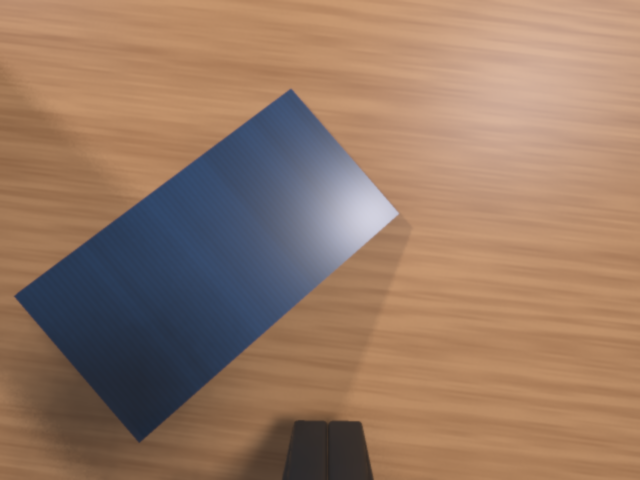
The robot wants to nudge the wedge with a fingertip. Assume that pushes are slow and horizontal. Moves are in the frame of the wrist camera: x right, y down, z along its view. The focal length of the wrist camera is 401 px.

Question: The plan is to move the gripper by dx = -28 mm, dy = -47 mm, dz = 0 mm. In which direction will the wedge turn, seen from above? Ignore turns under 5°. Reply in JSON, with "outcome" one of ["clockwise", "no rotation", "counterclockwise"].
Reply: {"outcome": "counterclockwise"}

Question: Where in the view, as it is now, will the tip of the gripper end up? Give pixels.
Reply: (237, 296)

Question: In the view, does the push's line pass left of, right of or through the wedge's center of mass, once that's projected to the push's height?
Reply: Right of it
